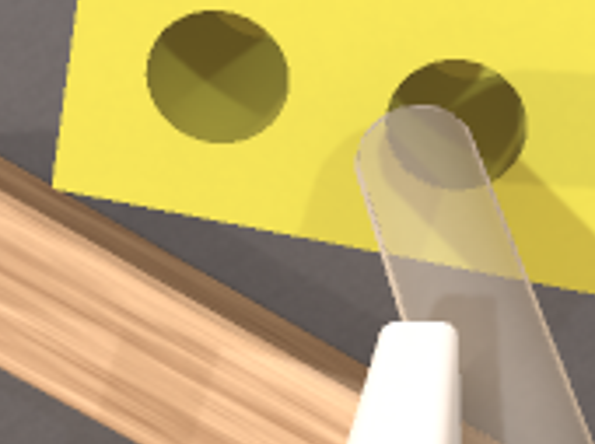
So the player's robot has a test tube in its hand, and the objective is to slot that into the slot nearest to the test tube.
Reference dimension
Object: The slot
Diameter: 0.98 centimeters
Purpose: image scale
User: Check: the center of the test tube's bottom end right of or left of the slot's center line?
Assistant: left
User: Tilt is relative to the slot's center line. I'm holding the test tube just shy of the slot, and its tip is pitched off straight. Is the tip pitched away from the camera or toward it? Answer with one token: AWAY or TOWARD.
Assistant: TOWARD
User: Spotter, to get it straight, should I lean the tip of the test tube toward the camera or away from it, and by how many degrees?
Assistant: Away from the camera, 12°
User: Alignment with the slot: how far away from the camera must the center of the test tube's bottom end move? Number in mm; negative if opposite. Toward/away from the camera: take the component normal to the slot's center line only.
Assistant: -1
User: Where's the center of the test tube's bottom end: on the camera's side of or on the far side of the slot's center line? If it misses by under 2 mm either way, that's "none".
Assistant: none
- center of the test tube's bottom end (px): (412, 148)
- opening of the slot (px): (456, 125)
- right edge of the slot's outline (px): (526, 137)
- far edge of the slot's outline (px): (445, 189)
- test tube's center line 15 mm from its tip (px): (463, 294)
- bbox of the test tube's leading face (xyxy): [358, 104, 464, 191]
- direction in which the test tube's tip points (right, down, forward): [-0.28, -0.56, 0.78]
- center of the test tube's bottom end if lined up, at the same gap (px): (453, 142)
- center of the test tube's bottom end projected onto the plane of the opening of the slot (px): (415, 131)
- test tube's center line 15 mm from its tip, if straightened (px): (393, 246)
